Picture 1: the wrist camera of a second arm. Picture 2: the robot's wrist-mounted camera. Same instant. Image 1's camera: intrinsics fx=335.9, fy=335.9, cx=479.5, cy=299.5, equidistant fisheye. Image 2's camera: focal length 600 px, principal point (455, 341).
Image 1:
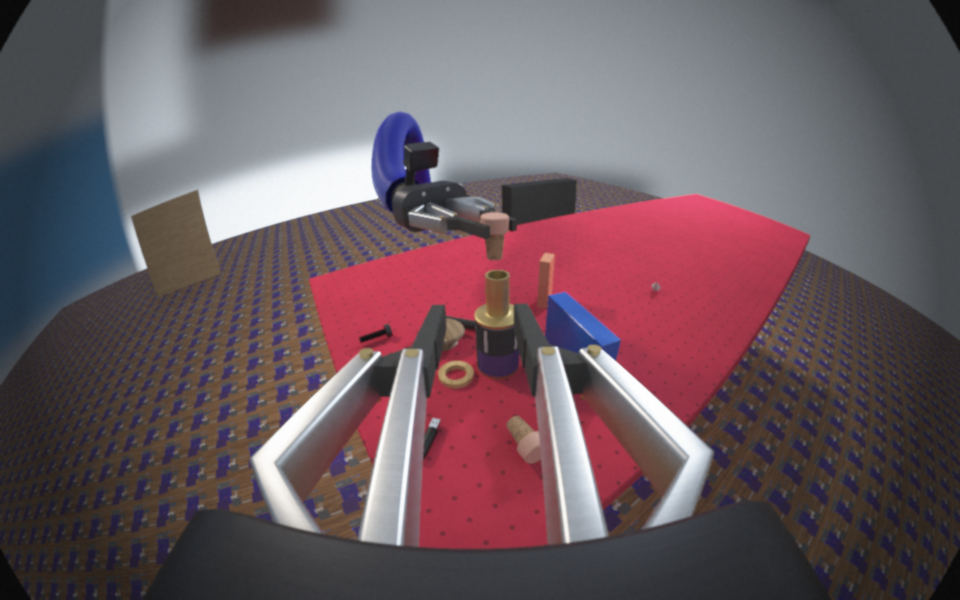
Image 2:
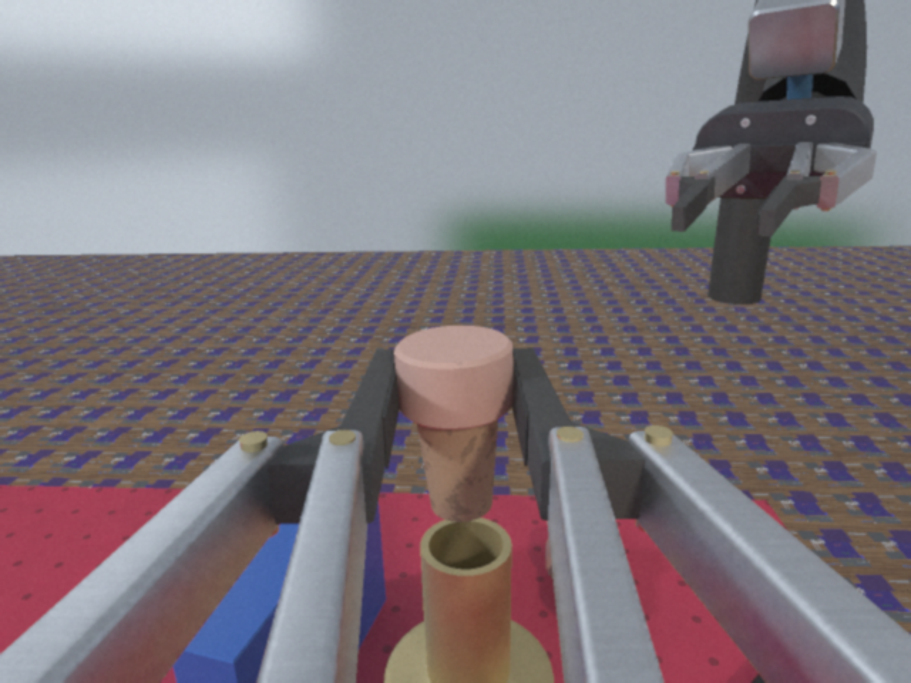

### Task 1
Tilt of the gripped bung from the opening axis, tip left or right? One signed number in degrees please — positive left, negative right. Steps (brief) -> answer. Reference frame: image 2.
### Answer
Tip at (461, 503)
30 mm back along its center line: (456, 397)
If it were straight, that would be at (459, 396)
The difference has a component of 3.2 px left
At about 4.16 px/mm, that's 3.2 / 4.16 = 0.8 mm
Its top leans asin(0.8 / 30) = 2° that way, so its tip points right
Final answer: -2
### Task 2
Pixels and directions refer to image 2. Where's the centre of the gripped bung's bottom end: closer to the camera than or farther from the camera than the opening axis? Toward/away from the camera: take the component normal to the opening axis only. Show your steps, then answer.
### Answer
Image 2: tip at (461, 503), opening at (465, 543)
Image 1: tip at (494, 257), opening at (497, 274)
Let g be the gap along the axis, d the offset away from image 2's camera, and s the offset to the right in image 2
s ≈ -0.8 mm
In image 2 it looks 9.9 mm out along the axis: 0.79 g + 0.62 d = 9.9
In image 1 it looks 17.4 mm out along the axis: 0.9 g - 0.34 d - 0.27 s = 17.4
Solving: g = 17.0 mm, d = -5.6 mm
Final answer: Closer
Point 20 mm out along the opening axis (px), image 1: (497, 256)
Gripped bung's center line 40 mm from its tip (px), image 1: (494, 219)
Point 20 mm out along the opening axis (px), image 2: (464, 481)
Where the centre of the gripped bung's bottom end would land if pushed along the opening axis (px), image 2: (463, 557)
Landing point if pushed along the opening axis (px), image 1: (494, 272)
